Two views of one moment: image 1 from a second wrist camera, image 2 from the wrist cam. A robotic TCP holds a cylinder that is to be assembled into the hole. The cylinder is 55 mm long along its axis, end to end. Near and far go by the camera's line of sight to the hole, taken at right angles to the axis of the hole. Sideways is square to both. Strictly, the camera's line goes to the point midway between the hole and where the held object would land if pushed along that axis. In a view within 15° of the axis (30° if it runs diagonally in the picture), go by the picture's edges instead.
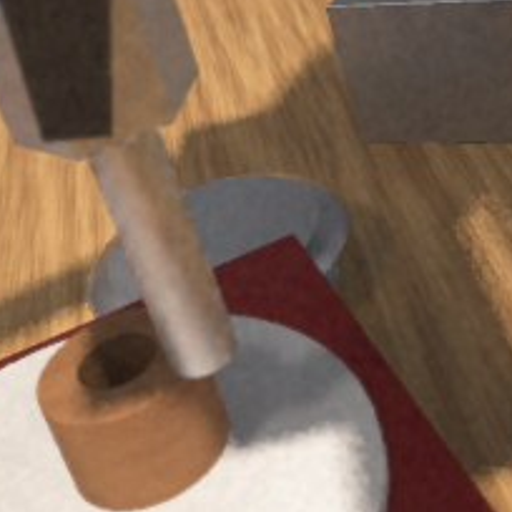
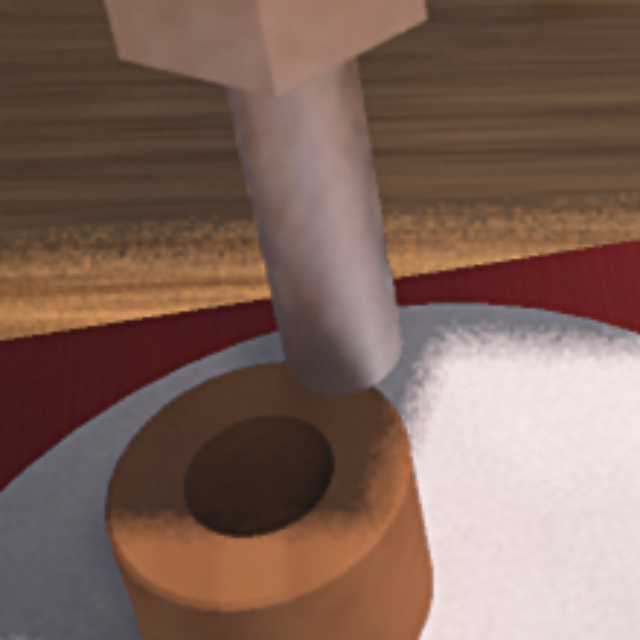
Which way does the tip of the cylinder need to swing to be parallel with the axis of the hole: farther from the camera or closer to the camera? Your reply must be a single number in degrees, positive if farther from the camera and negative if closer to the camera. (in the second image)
-1.2
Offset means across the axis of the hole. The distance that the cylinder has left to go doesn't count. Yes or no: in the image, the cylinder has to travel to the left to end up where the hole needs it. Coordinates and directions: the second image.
Yes
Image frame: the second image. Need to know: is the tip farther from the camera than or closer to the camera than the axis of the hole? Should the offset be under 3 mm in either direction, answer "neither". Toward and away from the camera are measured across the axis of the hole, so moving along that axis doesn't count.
farther
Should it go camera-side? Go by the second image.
Yes.
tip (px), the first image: [204, 352]
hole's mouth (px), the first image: [117, 360]
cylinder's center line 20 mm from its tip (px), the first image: [155, 225]
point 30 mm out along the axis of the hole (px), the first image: [38, 166]
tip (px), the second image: [344, 349]
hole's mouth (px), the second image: [259, 474]
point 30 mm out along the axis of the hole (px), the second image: [181, 176]
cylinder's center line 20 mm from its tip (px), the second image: [308, 164]
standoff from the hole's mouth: 0.2 mm
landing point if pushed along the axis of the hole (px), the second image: [344, 351]
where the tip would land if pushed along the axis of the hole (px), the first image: [205, 353]
